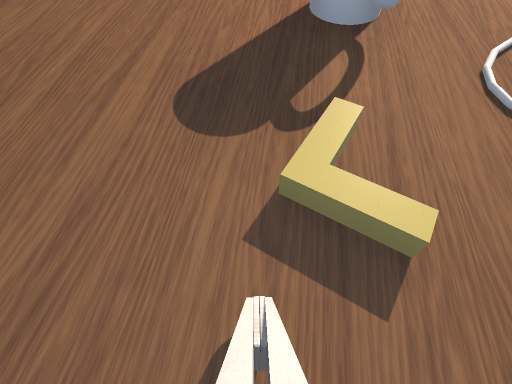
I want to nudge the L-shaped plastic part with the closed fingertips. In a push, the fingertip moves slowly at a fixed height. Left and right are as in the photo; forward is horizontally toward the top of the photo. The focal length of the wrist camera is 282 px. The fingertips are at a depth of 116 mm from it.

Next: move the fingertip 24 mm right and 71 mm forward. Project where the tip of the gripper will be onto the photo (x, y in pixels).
(302, 171)

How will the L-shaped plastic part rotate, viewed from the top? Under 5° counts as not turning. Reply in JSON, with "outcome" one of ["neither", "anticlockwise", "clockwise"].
{"outcome": "clockwise"}
